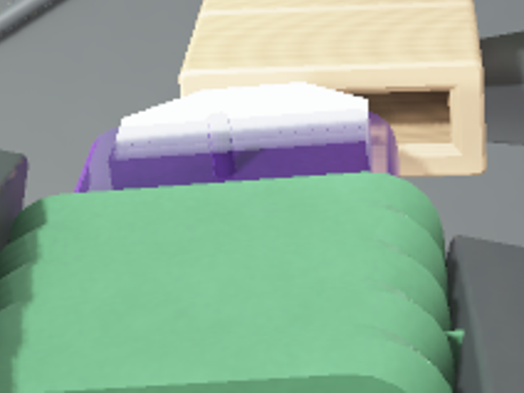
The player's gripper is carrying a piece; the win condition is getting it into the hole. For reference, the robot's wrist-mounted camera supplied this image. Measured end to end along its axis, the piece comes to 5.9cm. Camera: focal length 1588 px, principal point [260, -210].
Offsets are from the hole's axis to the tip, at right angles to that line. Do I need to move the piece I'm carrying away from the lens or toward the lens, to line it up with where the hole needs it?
I need to move it away from the lens.
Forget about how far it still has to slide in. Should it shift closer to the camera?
No
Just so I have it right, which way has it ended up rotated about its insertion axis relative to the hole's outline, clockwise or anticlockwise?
Anticlockwise
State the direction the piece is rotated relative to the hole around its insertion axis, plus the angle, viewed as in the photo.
counterclockwise, 3°
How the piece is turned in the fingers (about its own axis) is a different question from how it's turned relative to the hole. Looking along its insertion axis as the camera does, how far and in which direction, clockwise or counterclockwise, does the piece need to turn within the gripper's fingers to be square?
It needs to turn 16° clockwise in the fingers.
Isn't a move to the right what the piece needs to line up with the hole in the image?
Yes
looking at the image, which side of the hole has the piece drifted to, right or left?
left
